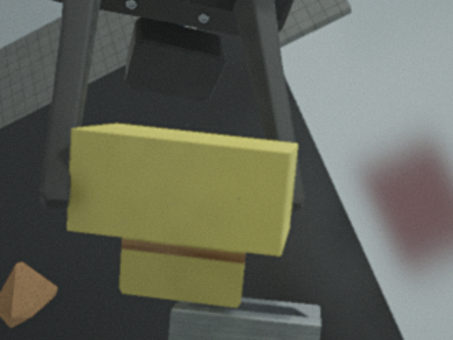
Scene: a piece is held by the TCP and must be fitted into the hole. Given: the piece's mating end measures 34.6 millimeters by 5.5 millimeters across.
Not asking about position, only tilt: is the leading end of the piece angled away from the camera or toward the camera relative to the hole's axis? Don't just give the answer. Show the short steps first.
Leading end at (182, 296)
30 mm back along its center line: (190, 194)
If it were straight, that would be at (191, 193)
The difference has a component of 1.2 px toward the camera
At about 0.74 px/mm, that's 1.2 / 0.74 = 1.6 mm
Its rear end leans asin(1.6 / 30) = 3° that way, so its leading end points away from the camera
Answer: Away

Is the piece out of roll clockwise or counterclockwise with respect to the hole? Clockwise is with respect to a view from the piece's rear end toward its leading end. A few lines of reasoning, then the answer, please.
Across its leading end, its midline runs from (127, 289) to (237, 303)
Matched to the hole, that would run from (126, 290) to (238, 302)
So it's rolled about 2° clockwise
Answer: Clockwise
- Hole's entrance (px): (249, 307)
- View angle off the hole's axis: 65°
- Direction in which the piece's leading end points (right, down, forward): [-0.11, 0.99, 0.11]
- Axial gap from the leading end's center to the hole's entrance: 2.0 mm
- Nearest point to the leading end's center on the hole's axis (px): (249, 300)
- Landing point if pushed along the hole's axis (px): (181, 302)
